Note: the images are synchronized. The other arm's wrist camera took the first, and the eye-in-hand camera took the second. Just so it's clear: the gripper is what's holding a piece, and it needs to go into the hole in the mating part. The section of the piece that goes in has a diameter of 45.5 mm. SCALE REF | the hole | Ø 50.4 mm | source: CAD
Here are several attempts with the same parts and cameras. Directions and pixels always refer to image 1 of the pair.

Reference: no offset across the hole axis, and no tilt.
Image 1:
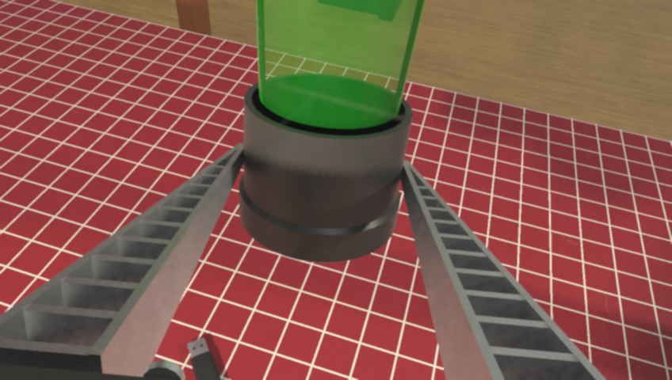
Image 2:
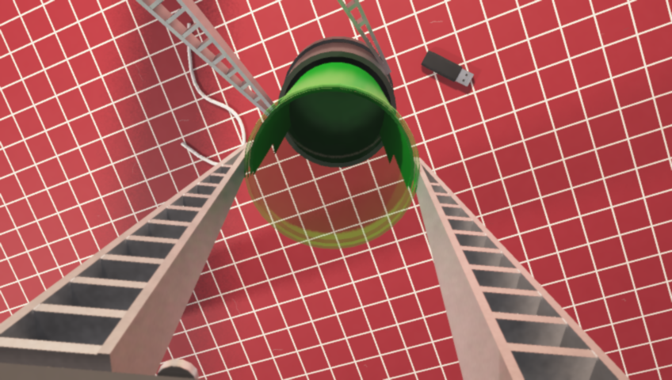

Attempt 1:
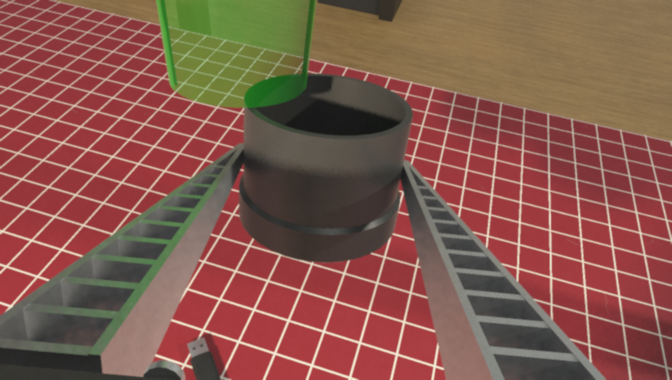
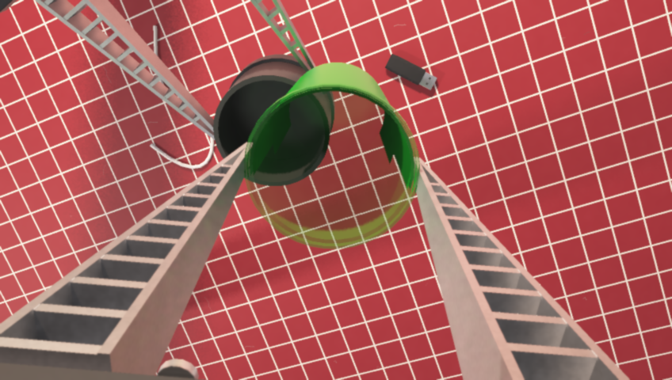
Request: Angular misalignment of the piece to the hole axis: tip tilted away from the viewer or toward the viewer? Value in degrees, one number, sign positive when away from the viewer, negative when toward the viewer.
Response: 2
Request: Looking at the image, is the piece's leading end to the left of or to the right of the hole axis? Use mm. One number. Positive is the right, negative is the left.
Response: -30.1
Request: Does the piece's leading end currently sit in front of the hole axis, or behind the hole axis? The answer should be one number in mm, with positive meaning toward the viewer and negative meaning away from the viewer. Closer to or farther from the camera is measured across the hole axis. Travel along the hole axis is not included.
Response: -12.1
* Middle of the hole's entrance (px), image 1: [329, 101]

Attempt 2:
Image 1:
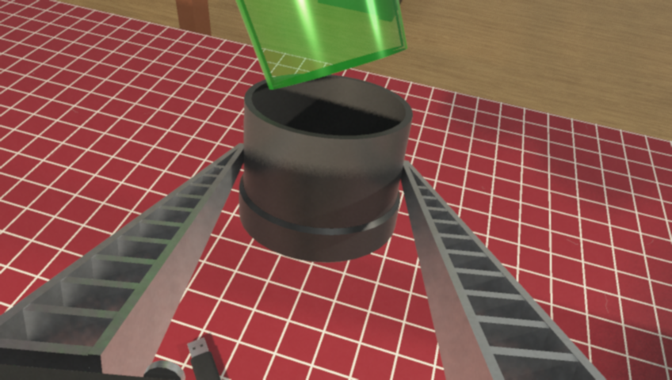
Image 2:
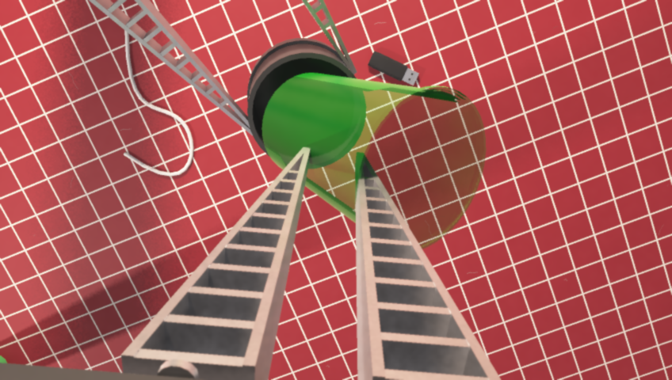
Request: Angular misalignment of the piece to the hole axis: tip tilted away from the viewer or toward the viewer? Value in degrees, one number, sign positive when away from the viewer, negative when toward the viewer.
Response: -15
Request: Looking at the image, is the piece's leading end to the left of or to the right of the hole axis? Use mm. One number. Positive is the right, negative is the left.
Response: 1.6
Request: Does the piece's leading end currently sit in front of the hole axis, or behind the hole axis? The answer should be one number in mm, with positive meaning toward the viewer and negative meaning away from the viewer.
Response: -1.7
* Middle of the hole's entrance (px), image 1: [329, 101]

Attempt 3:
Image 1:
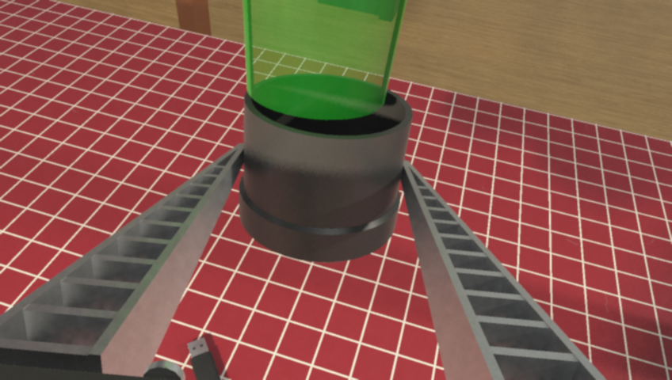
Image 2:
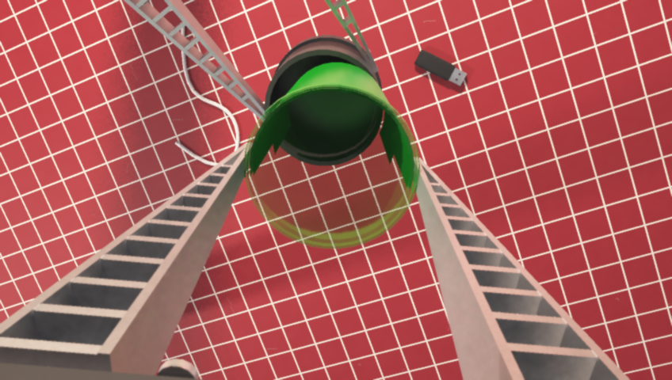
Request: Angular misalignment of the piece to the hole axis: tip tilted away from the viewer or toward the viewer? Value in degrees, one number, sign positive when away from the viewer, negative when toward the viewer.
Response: 0
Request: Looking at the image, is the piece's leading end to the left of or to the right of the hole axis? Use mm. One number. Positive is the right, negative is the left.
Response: -4.6
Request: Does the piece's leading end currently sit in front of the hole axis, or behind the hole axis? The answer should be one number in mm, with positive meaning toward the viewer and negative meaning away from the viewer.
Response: -4.1
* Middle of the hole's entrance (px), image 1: [329, 101]

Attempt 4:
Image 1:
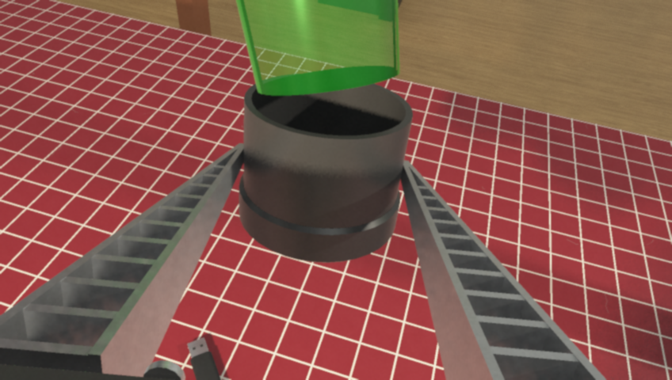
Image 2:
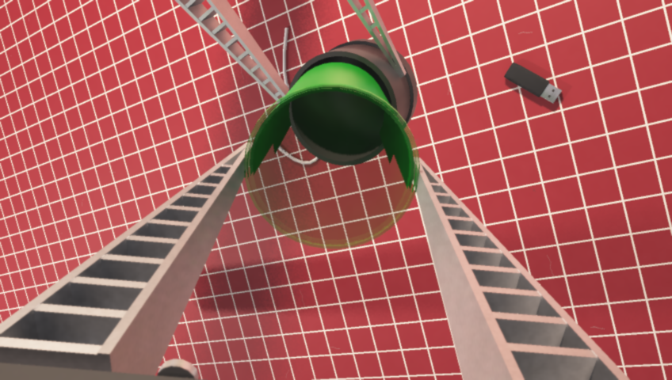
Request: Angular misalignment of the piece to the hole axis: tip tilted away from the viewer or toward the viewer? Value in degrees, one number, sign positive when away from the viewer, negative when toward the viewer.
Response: -11
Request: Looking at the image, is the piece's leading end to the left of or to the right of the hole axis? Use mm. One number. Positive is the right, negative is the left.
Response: -1.0
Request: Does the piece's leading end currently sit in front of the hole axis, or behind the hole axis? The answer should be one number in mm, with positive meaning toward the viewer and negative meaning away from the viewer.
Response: 0.2
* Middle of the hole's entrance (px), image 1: [329, 101]
